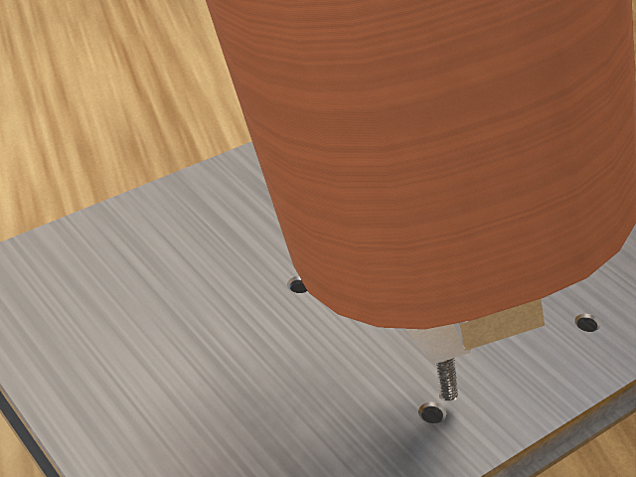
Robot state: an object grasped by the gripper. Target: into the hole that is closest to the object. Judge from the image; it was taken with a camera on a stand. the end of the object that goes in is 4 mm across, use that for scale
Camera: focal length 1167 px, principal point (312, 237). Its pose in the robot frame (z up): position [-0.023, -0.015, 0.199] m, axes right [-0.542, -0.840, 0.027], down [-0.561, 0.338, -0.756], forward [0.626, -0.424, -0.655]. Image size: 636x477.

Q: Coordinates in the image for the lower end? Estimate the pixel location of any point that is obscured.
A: (448, 397)
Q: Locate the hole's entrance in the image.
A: (432, 412)
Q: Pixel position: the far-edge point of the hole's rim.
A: (433, 404)
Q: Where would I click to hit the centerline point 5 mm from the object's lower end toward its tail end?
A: (446, 376)
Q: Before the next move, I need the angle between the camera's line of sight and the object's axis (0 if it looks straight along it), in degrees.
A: 59°
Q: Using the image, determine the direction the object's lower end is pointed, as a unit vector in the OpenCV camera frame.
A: [0.13, 0.91, 0.39]
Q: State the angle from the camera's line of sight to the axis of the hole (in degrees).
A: 41°
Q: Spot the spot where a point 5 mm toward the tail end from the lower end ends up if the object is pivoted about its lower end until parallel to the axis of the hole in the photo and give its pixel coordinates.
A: (451, 380)
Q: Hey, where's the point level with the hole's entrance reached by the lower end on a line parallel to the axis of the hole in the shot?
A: (447, 406)
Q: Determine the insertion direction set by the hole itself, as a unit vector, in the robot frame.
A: [0.00, 0.00, -1.00]
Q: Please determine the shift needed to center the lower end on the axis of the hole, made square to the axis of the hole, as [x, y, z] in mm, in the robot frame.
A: [0.4, 3.7, 0.0]
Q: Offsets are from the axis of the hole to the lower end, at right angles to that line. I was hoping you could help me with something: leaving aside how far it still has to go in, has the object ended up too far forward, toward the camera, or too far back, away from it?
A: back
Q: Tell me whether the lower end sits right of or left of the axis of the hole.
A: right
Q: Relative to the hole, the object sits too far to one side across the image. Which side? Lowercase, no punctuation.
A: right
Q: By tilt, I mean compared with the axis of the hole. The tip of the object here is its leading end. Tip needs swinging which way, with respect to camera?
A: Away from the camera.
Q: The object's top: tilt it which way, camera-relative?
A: Toward the camera.
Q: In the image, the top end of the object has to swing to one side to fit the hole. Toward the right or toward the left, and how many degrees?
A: Toward the right, 12°
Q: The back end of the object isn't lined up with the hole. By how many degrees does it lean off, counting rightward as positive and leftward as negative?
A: -12°
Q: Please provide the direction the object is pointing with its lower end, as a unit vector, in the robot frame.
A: [-0.34, 0.04, -0.94]
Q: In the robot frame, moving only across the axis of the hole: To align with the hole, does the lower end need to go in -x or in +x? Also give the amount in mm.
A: 0 mm
